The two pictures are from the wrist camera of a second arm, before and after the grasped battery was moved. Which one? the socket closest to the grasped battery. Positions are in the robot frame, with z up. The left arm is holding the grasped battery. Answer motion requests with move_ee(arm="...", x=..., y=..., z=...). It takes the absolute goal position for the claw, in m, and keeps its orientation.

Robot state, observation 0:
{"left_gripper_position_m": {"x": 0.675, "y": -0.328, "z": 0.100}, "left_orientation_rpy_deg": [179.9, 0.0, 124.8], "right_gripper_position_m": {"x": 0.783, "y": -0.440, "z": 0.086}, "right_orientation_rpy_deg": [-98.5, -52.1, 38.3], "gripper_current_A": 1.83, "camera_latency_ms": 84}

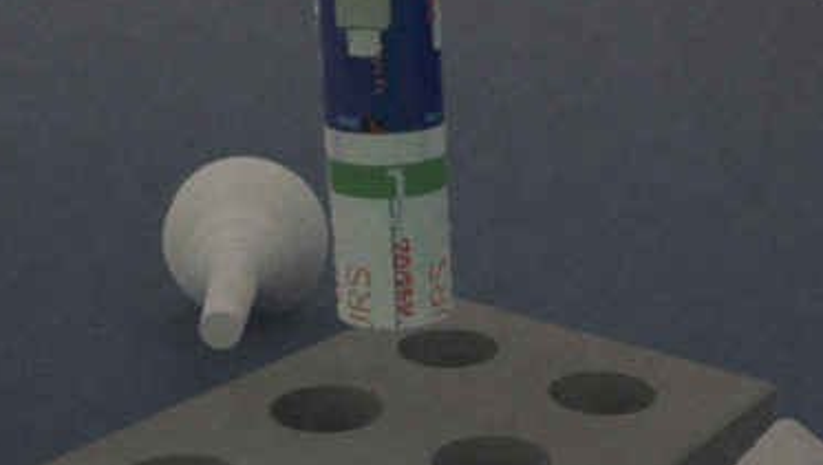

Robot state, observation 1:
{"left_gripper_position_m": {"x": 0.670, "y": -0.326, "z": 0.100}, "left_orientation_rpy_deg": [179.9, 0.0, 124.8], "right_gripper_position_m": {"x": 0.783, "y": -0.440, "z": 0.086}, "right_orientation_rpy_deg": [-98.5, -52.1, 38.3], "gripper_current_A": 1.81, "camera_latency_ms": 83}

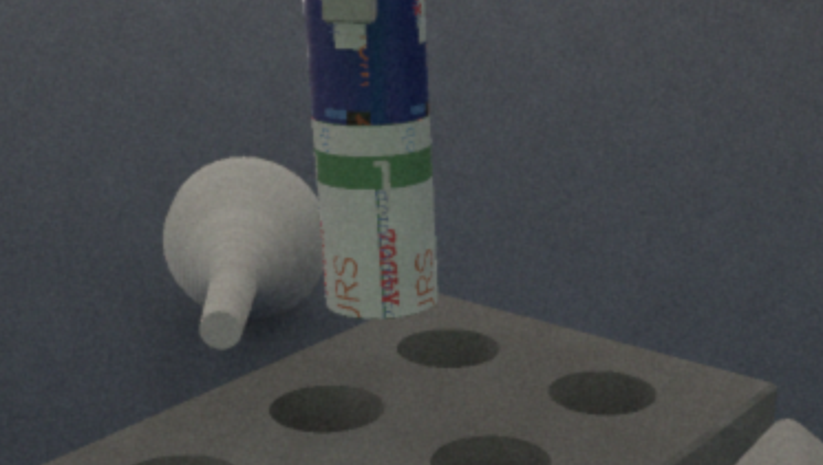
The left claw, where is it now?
{"x": 0.670, "y": -0.326, "z": 0.100}
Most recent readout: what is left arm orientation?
[179.9, 0.0, 124.8]
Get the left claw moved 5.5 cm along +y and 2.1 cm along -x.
move_ee(arm="left", x=0.649, y=-0.271, z=0.100)
